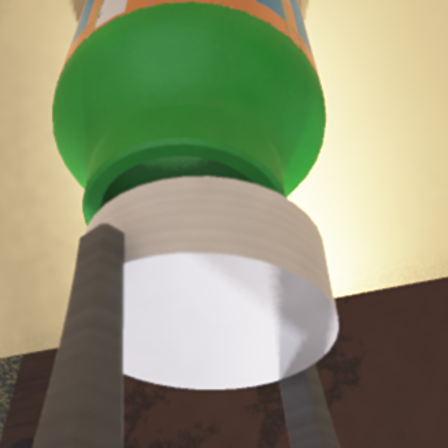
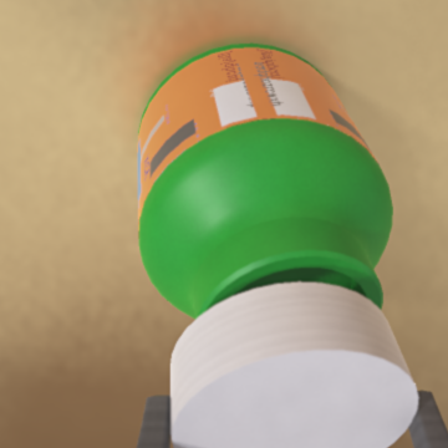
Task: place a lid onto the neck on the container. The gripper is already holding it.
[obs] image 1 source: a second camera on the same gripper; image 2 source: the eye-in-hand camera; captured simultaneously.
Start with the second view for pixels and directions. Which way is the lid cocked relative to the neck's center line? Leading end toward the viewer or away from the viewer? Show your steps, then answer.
If it were straight, the lid would be seen about 56° from end-on
It's seen about 54° from end-on
Its back end leans 56 - 54 = 2° toward the viewer, so its leading end points away from the viewer
Final answer: Away

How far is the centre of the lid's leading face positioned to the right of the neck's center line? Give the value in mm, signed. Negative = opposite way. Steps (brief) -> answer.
Leading end at x=282, y=361, neck at x=291, y=323
Gap along the axis ≈ 9.9 mm
Pushed straight on, it lands at x=274, y=330
Its miss has a component of 18.6 px to the left
Scale that way ≈ 3.83 px/mm
Offset = 18.6 / 3.83 = 4.9 mm
Final answer: -4.9

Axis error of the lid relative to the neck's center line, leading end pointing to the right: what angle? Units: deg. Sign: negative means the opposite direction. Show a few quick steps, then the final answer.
Leading end at x=282, y=361
10 mm back along its center line: x=289, y=395
If it were straight, that would be at x=290, y=396
The difference has a component of 1.1 px to the left
At about 4.26 px/mm, that's 1.1 / 4.26 = 0.3 mm
Its back end leans asin(0.3 / 10) = 2° that way, so its leading end points to the right
Final answer: 2

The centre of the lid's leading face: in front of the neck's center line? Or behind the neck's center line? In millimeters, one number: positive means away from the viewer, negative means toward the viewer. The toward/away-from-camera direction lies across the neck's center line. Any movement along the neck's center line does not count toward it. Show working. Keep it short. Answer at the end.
The second view: leading end at x=282, y=361, neck at x=291, y=323
The first view: leading end at x=201, y=257, neck at x=183, y=218
Let g be the gap along the axis, d the offset away from the second view's camera, and s the offset to the right in the second view
s ≈ -4.9 mm
In the second view it looks 8.3 mm out along the axis: 0.79 g + 0.61 d + 0.01 s = 8.3
In the first view it looks 8.6 mm out along the axis: 0.74 g - 0.56 d - 0.36 s = 8.6
Solving: g = 9.9 mm, d = 0.9 mm
Final answer: 0.9

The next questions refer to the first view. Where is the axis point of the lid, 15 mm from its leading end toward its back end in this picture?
x=201, y=316

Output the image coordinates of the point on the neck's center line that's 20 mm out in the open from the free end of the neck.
x=180, y=288

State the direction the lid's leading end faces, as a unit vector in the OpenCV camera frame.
[0.06, -0.69, 0.72]

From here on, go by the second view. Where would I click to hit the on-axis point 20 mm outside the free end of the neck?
x=310, y=389

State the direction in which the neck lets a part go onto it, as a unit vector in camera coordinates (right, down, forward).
[-0.16, -0.69, 0.70]

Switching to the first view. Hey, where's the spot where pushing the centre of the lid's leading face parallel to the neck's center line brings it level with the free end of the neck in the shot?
x=202, y=225

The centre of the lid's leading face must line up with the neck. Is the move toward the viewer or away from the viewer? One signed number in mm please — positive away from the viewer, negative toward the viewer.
-2.0

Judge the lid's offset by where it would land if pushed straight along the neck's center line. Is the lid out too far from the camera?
Yes
